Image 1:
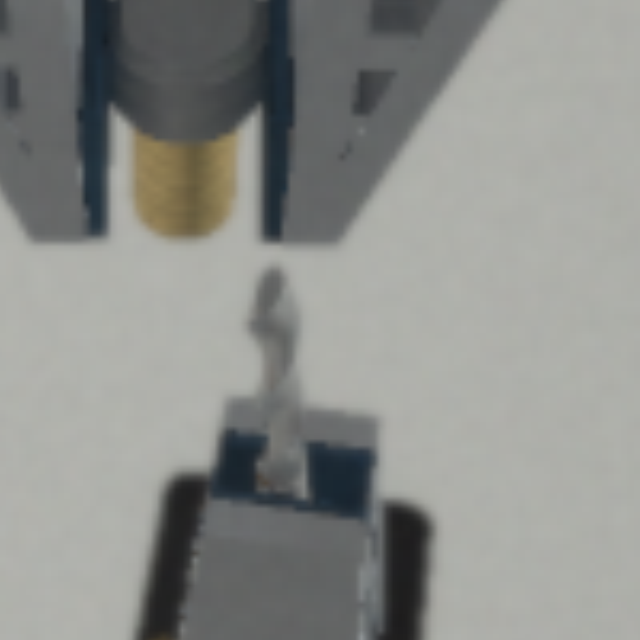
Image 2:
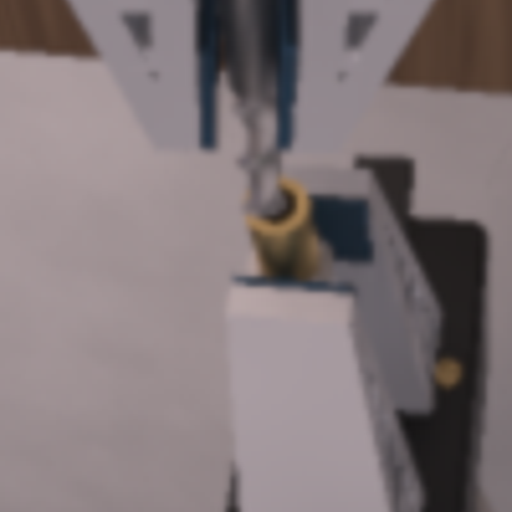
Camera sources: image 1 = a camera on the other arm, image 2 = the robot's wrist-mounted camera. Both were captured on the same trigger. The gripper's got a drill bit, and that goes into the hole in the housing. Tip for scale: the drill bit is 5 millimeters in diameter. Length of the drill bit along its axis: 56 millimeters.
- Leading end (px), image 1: (269, 288)
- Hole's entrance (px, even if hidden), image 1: (183, 197)
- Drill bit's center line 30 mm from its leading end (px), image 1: (281, 464)
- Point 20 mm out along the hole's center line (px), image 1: (181, 314)
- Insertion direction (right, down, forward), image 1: [-0.09, -0.47, -0.88]
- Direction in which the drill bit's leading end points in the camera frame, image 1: [-0.17, -0.57, -0.81]
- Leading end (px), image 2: (262, 207)
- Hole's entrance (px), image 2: (275, 204)
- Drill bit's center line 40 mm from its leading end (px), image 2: (248, 30)
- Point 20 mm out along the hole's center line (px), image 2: (253, 118)
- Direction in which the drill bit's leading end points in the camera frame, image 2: [0.14, 0.40, 0.91]
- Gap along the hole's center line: 12.7 mm
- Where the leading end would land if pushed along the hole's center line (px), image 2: (275, 258)
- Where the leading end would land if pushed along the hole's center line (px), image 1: (277, 210)

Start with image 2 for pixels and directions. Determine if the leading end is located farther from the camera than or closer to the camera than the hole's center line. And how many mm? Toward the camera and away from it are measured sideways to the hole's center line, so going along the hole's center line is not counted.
Closer, 7.4 mm

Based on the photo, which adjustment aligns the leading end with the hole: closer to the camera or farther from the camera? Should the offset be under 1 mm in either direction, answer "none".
Farther

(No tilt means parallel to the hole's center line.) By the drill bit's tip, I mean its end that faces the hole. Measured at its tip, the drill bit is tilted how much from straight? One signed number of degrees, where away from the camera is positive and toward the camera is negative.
+7.1°

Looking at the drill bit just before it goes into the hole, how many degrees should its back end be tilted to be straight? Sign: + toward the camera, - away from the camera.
-7.1°
